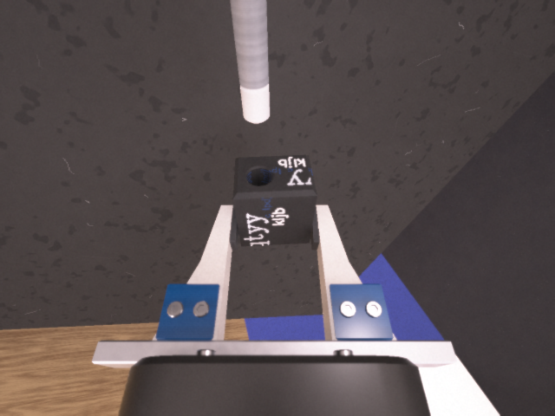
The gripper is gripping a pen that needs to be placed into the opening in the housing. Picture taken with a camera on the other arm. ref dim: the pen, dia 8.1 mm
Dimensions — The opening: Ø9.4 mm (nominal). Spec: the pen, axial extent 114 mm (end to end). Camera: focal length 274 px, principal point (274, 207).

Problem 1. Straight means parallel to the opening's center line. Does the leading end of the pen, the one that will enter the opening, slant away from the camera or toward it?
away
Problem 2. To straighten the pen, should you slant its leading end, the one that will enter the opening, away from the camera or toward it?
toward
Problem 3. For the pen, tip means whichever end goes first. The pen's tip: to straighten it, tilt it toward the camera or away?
Toward, by 3.4°.
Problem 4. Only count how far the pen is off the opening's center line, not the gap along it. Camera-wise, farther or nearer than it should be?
Farther
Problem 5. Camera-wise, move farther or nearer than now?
Nearer
